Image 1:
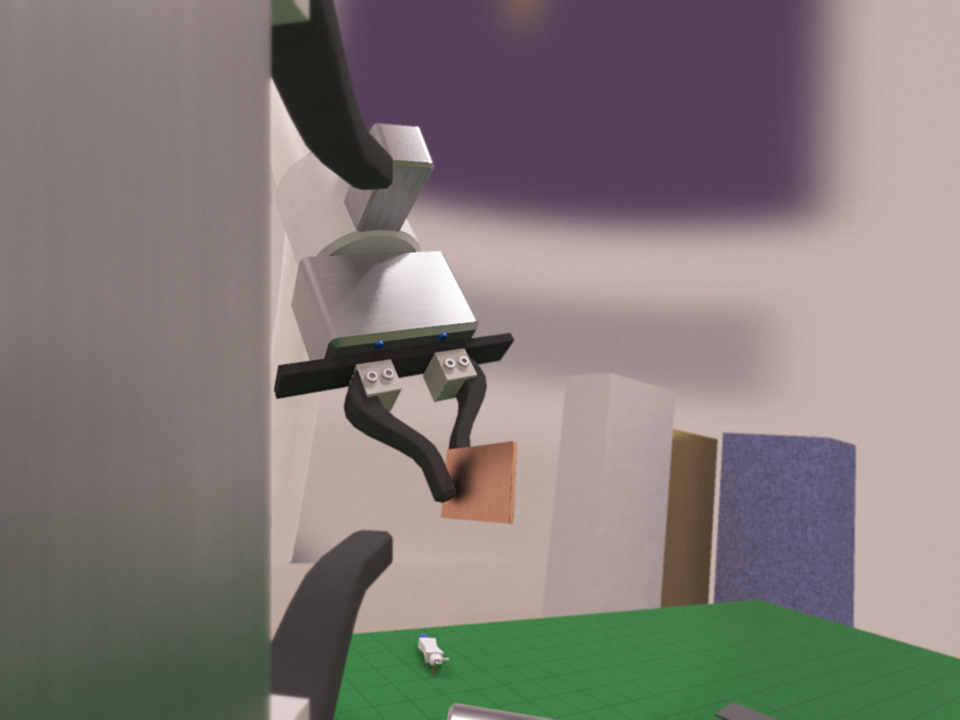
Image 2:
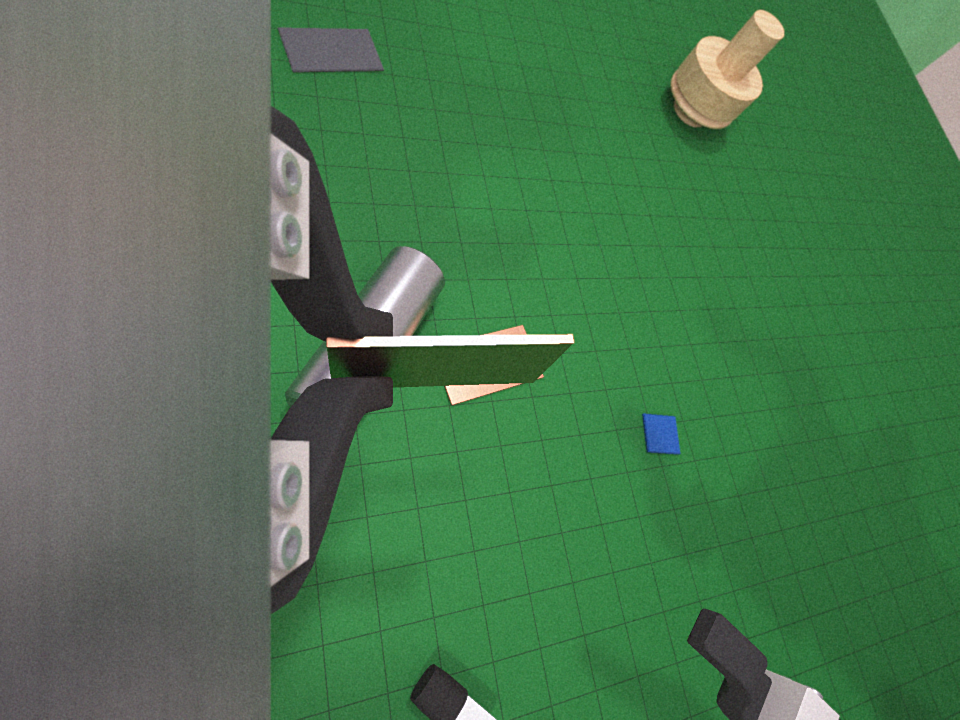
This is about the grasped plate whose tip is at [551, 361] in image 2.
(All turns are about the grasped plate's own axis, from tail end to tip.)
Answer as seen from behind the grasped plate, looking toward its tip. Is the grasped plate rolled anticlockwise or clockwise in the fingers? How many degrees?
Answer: 20° anticlockwise
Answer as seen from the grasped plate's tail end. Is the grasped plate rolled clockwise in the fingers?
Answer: No
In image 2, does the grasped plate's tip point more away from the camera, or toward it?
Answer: Away
